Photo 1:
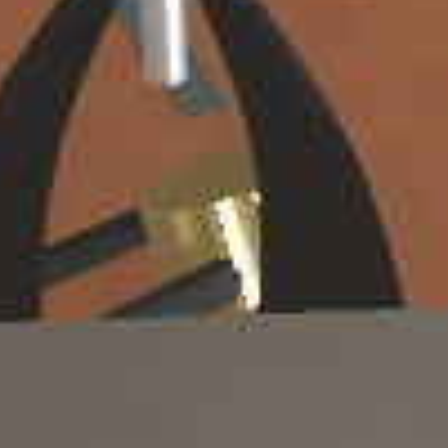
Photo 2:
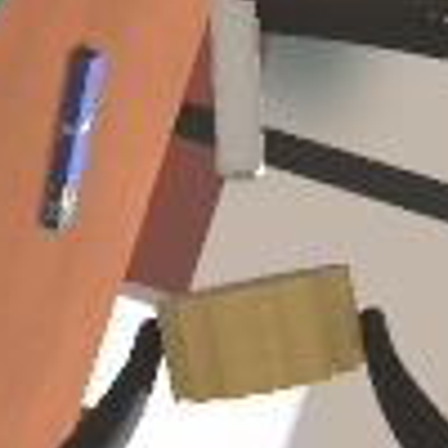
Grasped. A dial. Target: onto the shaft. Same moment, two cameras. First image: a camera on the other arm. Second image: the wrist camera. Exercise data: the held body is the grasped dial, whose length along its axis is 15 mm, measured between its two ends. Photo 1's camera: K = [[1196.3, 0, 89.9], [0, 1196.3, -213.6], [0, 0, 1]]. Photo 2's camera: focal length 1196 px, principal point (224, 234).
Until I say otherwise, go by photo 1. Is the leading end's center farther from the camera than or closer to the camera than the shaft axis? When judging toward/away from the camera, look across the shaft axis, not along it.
closer

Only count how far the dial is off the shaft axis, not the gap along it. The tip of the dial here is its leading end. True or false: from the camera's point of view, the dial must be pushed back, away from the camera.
True

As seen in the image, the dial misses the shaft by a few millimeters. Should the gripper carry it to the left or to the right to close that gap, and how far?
To the left, 9 mm

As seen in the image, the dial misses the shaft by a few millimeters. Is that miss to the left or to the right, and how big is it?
To the right, 9 mm

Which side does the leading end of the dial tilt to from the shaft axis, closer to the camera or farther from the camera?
farther

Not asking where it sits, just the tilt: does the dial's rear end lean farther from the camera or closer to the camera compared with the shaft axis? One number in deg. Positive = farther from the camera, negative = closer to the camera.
-11.4

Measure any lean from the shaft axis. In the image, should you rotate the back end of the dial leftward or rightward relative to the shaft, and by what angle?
Leftward, 15.8°

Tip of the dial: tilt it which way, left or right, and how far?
15.8° to the right
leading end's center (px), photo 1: (228, 171)
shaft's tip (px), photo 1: (166, 81)
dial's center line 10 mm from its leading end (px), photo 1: (248, 235)
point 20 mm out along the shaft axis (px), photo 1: (172, 203)
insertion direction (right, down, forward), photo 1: [-0.05, -0.99, -0.14]
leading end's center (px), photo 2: (250, 282)
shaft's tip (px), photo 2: (241, 176)
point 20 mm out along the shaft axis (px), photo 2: (248, 307)
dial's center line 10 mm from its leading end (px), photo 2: (263, 347)
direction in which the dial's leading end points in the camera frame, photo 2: [-0.20, -0.98, 0.00]
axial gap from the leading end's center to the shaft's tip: 14 mm
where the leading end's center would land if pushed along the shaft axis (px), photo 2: (245, 195)
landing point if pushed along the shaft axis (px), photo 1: (225, 85)
